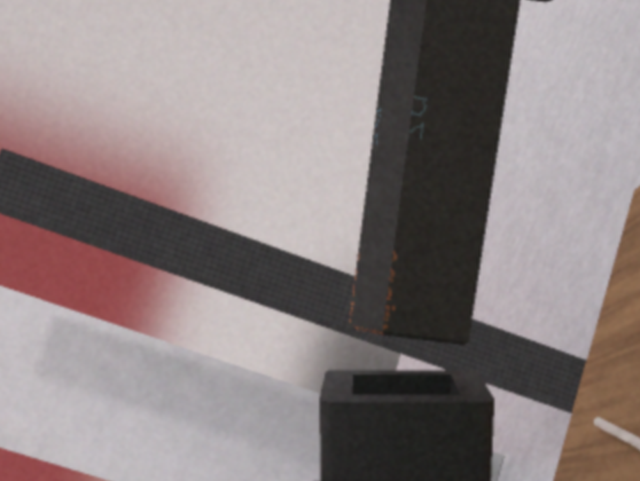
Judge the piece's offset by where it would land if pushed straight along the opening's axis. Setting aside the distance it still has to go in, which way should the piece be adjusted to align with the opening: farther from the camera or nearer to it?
Nearer
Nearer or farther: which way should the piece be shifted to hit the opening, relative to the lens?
Nearer
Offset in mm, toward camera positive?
-13 mm
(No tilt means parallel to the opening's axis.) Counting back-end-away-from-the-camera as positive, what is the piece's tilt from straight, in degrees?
7 degrees
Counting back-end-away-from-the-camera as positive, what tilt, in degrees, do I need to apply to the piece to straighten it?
-7 degrees
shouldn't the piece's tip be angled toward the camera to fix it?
no
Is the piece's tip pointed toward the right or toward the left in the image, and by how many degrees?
Toward the left, 7°
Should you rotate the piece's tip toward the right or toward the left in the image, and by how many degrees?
Toward the right, 7°
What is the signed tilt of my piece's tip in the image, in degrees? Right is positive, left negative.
-7°
